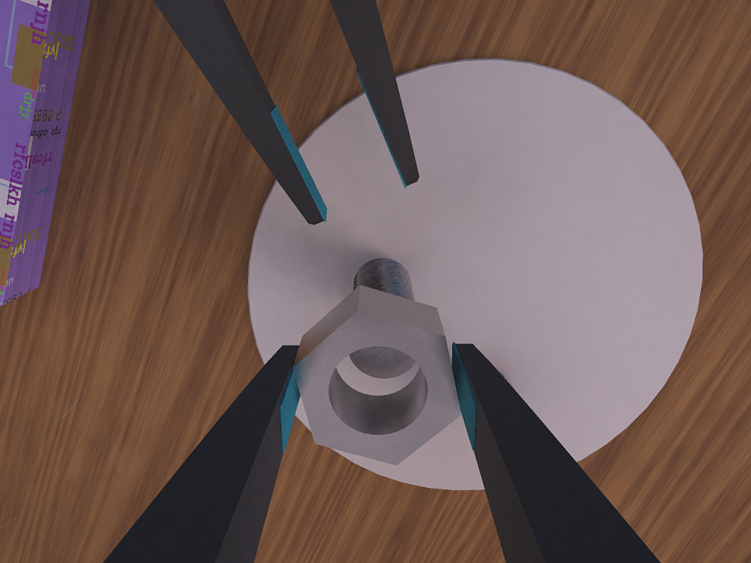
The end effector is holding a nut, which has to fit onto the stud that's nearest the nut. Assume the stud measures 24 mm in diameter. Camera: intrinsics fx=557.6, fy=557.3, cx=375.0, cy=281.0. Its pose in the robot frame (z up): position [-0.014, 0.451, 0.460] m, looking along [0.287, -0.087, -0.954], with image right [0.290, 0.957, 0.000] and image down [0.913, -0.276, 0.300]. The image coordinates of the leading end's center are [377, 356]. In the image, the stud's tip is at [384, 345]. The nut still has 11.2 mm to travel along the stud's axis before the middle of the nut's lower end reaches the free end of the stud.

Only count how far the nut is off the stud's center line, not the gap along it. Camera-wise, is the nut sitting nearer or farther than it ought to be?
nearer

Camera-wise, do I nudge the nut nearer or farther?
farther

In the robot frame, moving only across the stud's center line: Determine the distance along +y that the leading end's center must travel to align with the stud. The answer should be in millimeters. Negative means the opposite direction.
2

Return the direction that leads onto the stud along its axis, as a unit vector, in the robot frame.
[0.00, 0.00, -1.00]

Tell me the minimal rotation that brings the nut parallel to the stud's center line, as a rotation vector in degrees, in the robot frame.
[0, 0, 0]

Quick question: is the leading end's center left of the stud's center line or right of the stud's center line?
Left

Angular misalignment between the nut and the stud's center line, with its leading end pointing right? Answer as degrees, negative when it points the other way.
0
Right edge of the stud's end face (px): [419, 344]
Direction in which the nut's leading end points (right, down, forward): [0.00, -0.30, 0.95]
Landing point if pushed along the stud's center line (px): [377, 340]
